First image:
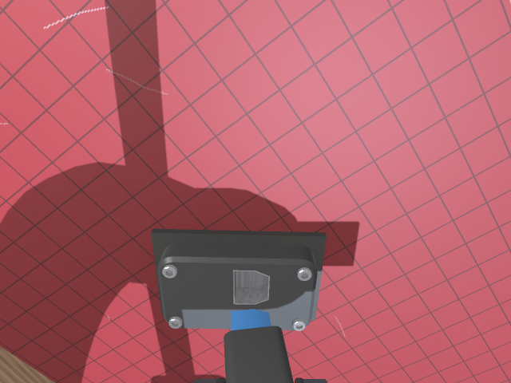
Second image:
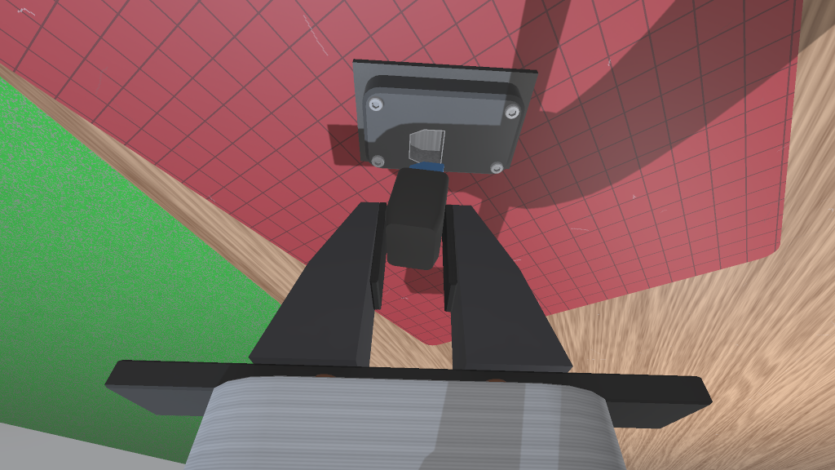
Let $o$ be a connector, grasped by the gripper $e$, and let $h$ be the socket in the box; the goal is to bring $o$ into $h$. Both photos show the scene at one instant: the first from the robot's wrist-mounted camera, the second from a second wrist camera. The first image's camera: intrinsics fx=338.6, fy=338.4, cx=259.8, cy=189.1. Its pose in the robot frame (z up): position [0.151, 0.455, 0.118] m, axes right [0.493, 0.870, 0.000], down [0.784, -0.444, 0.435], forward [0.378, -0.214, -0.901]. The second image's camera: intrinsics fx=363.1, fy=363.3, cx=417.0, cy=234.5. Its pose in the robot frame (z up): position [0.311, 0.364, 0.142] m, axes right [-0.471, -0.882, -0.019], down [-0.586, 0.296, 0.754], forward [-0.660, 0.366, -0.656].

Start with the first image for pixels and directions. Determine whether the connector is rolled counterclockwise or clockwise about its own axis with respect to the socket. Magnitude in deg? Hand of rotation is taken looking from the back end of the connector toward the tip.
Counterclockwise, 2°
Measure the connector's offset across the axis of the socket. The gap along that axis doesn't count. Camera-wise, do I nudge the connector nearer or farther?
farther
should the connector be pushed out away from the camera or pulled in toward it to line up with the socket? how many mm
pushed out away from the camera, 0.9 mm
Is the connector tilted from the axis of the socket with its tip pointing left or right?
Left
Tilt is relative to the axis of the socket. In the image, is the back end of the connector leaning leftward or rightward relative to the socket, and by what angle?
Rightward, 8°
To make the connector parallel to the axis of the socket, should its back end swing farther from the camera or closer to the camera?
Closer
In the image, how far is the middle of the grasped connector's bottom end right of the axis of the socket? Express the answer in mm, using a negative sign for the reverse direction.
-0.1
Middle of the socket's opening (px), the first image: [251, 287]
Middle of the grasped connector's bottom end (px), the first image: [249, 324]
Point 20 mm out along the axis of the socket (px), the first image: [250, 328]
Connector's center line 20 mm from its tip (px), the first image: [257, 381]
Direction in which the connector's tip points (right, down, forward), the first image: [-0.13, -0.50, 0.86]
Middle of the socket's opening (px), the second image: [426, 147]
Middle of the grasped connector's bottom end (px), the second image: [426, 179]
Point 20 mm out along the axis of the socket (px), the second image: [426, 178]
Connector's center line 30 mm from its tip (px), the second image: [413, 232]
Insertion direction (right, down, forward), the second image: [0.02, -0.75, 0.66]
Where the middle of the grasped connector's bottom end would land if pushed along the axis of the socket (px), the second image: [426, 149]
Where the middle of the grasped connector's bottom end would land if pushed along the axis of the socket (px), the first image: [251, 286]
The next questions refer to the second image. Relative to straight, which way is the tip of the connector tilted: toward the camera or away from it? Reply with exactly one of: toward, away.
away
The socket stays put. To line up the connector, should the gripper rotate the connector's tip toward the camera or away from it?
Rotate the tip 5° toward the camera.
